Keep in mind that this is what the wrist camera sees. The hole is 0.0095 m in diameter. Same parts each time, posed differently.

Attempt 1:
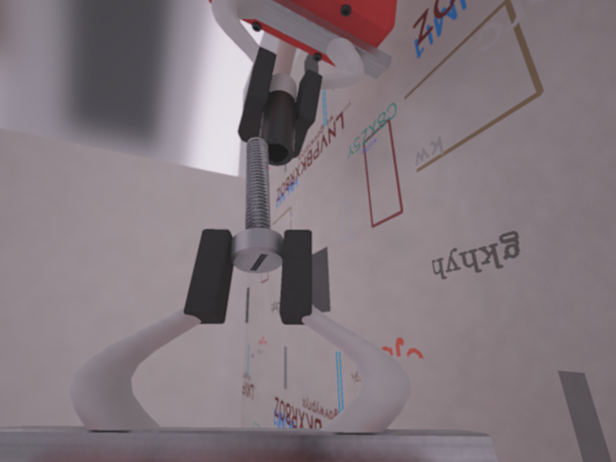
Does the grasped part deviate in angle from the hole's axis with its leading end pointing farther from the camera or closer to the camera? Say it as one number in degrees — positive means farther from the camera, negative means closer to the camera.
3
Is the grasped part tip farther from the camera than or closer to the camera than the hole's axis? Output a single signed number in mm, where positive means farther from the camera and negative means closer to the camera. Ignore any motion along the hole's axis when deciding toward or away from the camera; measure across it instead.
-3
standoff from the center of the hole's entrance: 1 mm

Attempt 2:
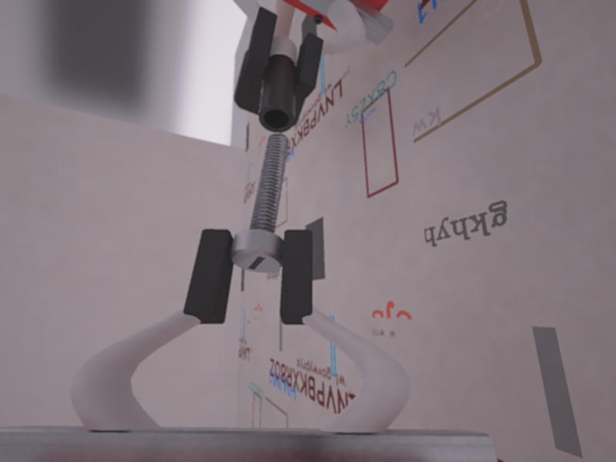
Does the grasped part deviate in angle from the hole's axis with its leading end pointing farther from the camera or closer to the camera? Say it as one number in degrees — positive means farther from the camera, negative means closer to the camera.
3
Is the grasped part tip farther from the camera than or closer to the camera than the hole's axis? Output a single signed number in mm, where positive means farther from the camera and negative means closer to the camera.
-2
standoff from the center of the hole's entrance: 12 mm

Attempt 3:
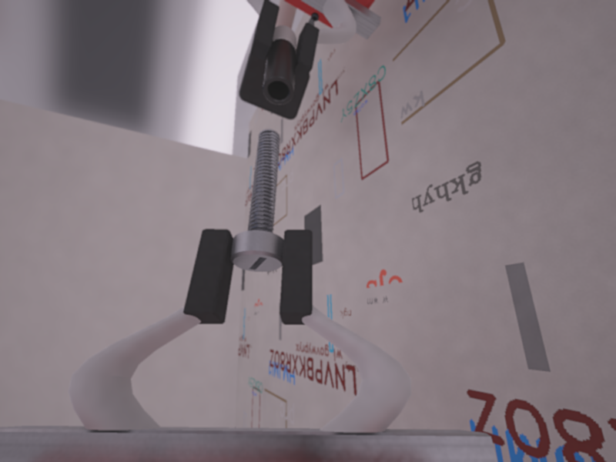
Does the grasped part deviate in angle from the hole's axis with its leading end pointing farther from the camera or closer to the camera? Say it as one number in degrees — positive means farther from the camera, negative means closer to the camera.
-2
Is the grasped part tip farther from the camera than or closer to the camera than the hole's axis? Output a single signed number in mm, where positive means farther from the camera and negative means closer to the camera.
-8
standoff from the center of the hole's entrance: 38 mm

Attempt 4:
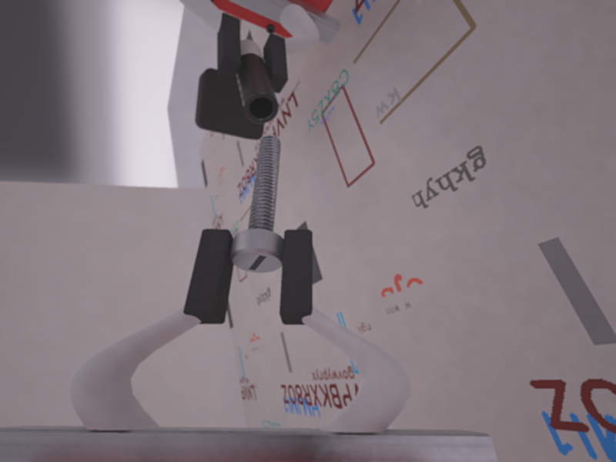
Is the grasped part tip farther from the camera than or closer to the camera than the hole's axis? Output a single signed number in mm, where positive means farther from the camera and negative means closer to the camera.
1
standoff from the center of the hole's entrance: 20 mm

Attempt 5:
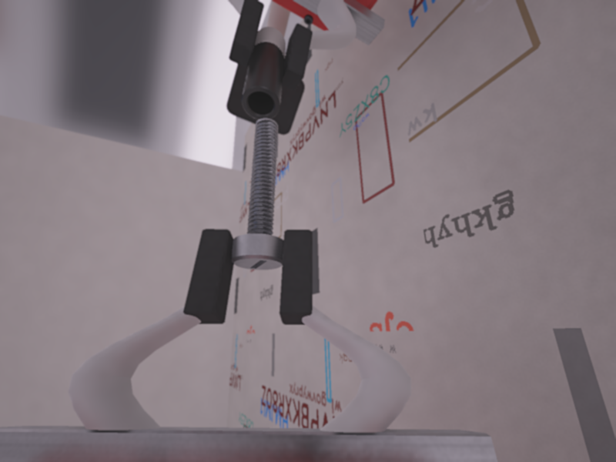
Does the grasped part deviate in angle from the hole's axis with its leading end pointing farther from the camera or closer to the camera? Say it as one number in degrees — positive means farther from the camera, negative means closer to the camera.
-11
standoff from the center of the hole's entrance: 12 mm
